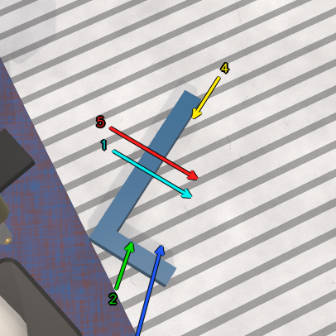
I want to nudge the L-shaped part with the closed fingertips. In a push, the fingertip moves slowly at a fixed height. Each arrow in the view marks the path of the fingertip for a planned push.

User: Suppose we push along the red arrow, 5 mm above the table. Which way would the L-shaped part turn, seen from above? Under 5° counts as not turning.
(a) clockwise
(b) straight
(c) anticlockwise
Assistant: a
